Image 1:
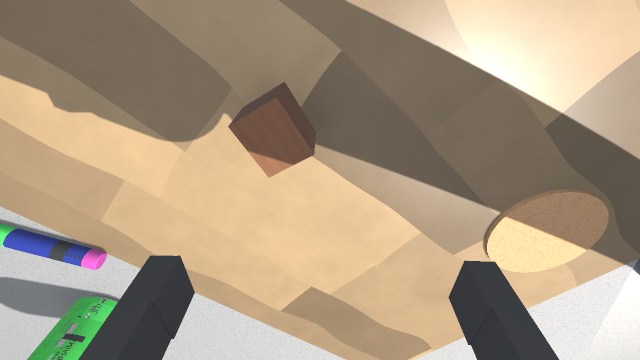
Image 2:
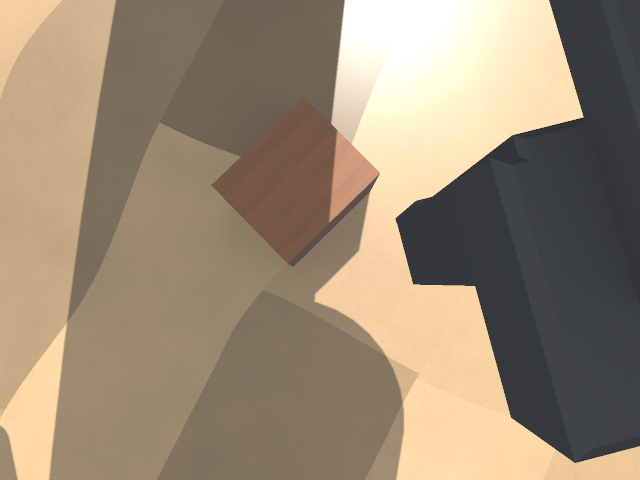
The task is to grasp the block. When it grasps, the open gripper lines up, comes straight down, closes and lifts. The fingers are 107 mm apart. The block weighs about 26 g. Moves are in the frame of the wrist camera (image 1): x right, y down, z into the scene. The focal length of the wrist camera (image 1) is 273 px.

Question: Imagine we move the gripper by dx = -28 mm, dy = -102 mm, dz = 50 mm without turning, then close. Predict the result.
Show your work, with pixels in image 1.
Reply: Open fingertips: [182, 70] and [365, 72]
Their height above the table: 8 mm
Way in: clear.
The fingers overlap it by 26 mm from their tips.
They only catch its edge, so the first finger pushes it aside.
Answer: A finger catches its edge, and pushes it aside.
